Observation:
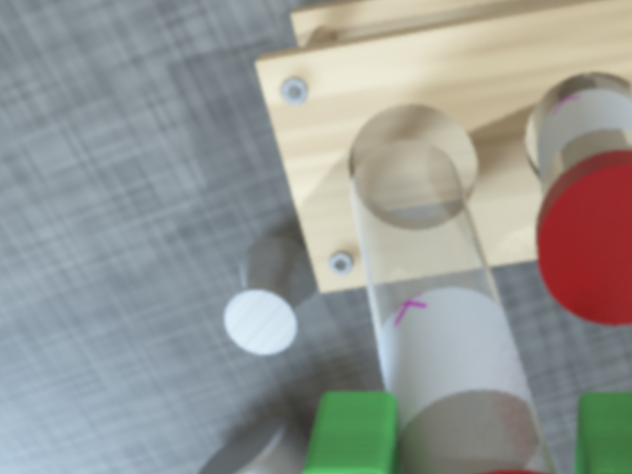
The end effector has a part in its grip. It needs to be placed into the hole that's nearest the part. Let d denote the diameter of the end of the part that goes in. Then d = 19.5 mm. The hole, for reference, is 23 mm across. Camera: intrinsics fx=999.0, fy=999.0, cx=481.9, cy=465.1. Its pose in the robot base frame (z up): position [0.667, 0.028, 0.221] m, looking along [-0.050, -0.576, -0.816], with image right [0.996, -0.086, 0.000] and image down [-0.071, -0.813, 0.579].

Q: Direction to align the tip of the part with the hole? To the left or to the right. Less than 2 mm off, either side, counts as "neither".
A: neither

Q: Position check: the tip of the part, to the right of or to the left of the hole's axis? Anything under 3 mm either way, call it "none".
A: none

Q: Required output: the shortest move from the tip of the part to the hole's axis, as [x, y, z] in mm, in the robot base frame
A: [1.5, 1.8, 0.0]

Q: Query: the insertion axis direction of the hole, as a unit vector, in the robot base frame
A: [0.00, 0.00, -1.00]

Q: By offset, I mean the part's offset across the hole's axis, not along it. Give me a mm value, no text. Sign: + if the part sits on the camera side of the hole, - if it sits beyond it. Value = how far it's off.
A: -2.1

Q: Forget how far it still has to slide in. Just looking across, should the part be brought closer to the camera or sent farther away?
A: closer

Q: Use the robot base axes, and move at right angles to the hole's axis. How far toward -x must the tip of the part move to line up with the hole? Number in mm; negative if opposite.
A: -1.5

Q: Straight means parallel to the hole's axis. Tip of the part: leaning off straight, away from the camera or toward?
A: Toward

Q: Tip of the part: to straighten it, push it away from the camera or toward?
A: Away

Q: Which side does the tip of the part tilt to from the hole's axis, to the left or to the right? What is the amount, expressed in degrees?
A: 13° left

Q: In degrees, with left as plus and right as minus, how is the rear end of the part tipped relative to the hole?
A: -13°
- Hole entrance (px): (413, 169)
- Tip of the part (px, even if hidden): (405, 187)
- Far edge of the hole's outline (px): (402, 229)
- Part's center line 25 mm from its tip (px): (426, 271)
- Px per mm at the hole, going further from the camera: 5.5
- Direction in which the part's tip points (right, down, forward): [-0.19, -0.72, 0.67]
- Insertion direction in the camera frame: [0.00, -0.58, 0.82]
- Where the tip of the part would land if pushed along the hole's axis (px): (406, 179)
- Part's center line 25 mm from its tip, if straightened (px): (394, 243)
